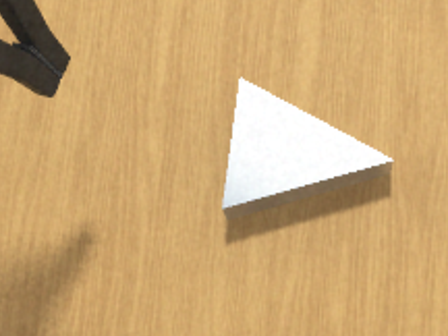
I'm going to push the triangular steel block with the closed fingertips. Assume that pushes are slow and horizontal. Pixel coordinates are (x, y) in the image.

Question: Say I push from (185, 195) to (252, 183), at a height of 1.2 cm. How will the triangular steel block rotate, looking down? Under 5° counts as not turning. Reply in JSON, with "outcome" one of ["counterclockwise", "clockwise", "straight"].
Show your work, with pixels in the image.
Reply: In the image, it goes mostly right.
The center of mass is at (286, 155).
The push's line passes below the center of mass.
Pushing right, below the center of mass, turns it counterclockwise.
Answer: {"outcome": "counterclockwise"}
